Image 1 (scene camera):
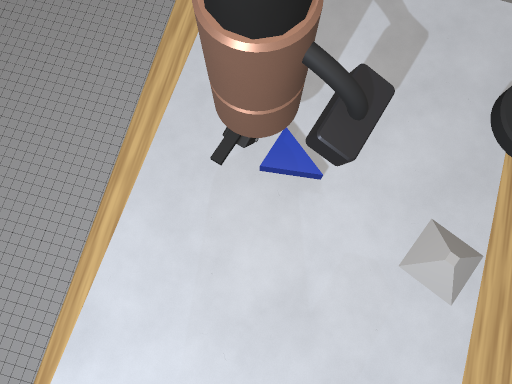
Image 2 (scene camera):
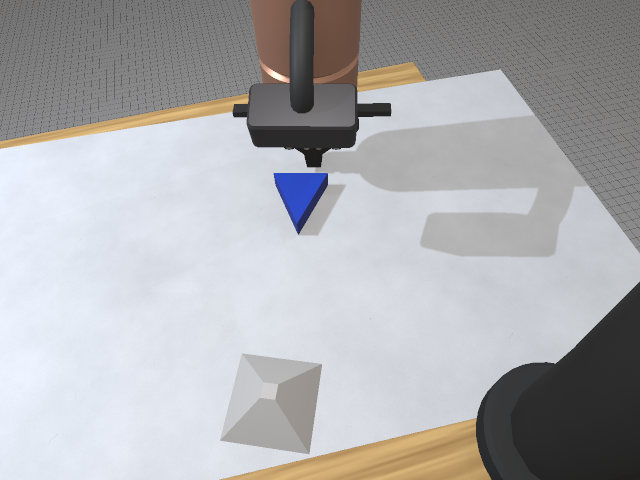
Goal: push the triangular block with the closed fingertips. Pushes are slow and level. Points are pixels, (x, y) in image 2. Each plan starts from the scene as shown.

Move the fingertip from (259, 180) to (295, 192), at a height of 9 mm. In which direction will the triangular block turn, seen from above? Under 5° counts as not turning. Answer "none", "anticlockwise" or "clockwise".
clockwise

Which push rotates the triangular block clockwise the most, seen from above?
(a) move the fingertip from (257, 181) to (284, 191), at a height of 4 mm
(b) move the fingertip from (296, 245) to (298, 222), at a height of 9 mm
(a)

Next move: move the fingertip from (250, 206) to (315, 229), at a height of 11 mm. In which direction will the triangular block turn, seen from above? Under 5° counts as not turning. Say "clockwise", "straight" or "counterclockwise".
counterclockwise
